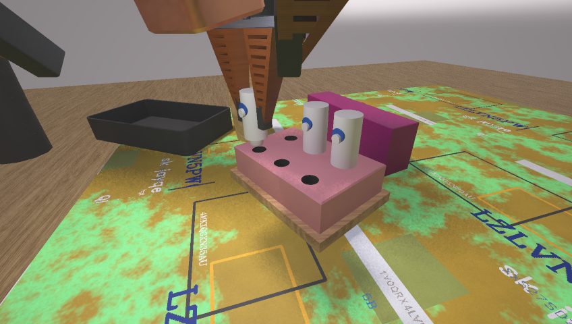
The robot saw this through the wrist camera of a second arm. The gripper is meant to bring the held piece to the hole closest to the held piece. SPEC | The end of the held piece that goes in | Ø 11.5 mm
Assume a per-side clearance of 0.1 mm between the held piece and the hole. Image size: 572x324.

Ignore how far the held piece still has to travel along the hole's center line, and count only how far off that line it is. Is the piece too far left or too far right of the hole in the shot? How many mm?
Left, 2 mm
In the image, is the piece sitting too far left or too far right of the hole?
Left
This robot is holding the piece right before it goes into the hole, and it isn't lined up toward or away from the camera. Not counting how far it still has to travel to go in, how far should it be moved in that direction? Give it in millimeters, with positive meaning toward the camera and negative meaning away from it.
+3 mm
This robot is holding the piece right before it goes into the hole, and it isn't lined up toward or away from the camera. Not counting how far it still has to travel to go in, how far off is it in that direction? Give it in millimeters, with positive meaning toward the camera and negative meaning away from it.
-3 mm
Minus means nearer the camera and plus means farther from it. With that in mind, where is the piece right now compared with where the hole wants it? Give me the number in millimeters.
+3 mm
